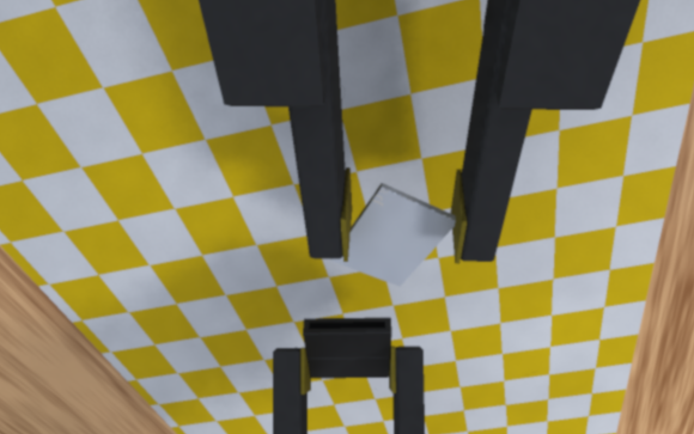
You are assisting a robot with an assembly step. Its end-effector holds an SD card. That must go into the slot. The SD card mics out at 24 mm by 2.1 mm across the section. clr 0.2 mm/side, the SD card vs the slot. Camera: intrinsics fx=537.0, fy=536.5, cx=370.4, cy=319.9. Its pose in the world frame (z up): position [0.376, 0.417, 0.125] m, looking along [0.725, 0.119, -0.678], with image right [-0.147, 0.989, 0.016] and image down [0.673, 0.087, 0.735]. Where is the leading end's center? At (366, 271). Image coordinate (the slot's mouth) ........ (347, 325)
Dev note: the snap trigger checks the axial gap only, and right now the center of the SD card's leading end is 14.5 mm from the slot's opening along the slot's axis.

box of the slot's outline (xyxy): [308, 321, 385, 328]
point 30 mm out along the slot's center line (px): (343, 260)
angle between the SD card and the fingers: 28°
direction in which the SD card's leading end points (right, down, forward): [-0.47, 0.51, 0.72]
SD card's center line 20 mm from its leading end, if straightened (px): (365, 223)
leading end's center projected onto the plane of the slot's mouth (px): (366, 301)
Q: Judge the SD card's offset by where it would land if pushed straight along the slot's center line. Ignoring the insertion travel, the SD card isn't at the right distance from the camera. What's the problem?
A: It's too far from the camera.
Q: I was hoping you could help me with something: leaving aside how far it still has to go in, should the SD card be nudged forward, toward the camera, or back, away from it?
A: forward
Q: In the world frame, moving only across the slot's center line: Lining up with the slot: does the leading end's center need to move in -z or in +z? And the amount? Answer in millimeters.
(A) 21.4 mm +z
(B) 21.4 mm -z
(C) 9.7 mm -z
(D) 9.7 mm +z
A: D
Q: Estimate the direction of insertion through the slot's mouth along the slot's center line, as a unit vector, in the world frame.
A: [0.98, 0.15, -0.10]
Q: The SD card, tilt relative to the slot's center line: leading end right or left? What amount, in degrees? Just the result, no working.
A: left, 28°
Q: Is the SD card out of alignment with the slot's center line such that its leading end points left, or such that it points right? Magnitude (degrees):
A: left, 28°
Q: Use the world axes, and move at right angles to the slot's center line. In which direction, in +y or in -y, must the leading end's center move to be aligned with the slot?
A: -y
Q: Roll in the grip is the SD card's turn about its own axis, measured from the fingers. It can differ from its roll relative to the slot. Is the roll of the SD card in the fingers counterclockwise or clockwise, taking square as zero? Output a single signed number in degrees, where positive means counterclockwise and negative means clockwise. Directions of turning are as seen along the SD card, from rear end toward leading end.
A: 0
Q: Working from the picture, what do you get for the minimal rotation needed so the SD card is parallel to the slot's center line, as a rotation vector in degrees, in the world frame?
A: [3, -2, 28]
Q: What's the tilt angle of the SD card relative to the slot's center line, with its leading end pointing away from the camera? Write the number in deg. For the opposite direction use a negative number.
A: 3
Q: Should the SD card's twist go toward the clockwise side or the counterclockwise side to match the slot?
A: counterclockwise
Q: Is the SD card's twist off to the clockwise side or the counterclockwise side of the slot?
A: clockwise
